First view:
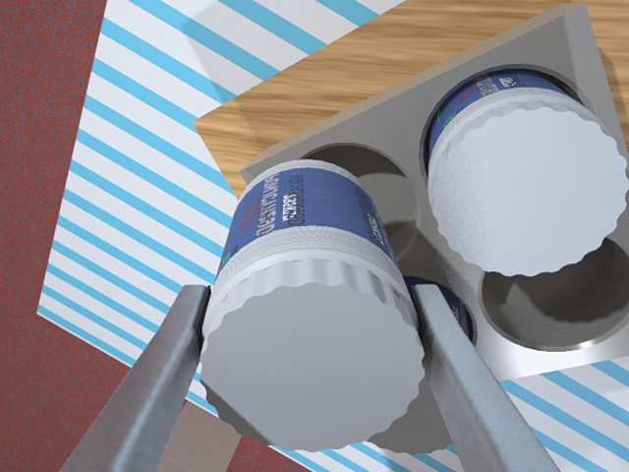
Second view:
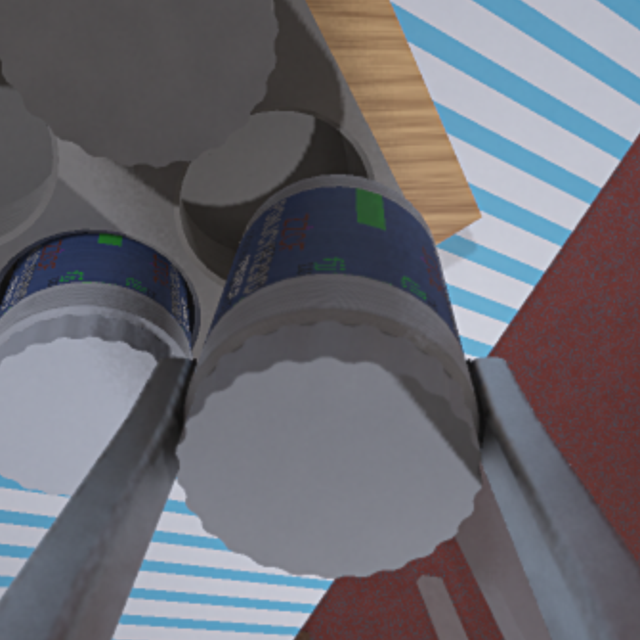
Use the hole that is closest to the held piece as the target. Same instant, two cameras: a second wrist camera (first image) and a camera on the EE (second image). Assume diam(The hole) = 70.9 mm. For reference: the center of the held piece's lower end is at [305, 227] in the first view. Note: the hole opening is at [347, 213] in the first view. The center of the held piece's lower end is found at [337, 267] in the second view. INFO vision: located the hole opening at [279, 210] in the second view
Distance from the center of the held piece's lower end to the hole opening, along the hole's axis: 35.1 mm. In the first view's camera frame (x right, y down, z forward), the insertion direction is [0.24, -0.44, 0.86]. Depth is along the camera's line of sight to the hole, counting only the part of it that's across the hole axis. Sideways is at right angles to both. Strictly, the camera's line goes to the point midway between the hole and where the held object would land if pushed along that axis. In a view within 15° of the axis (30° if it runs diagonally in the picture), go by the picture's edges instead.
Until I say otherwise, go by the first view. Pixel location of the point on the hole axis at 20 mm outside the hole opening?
[340, 230]
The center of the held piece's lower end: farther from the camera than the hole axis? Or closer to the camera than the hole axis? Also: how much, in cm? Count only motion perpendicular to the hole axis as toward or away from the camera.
closer, 0.1 cm
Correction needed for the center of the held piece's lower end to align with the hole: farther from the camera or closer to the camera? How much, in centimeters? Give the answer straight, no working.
farther, 0.1 cm
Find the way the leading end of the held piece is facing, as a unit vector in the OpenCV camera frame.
[-0.03, -0.46, 0.89]
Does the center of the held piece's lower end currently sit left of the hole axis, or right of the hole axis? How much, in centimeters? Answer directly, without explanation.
left, 1.5 cm
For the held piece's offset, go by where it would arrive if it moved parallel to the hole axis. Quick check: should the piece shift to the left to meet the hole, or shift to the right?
It should shift to the right.
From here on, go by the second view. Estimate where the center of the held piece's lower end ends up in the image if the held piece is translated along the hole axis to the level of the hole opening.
[314, 223]
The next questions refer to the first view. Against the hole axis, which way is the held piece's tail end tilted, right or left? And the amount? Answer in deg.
right, 14 degrees
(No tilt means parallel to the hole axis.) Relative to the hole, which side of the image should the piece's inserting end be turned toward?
Right
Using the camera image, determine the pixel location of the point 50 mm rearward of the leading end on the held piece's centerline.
[308, 290]
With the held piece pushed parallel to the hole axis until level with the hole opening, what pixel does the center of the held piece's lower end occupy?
[322, 198]
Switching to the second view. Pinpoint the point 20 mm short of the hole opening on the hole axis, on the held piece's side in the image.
[288, 232]
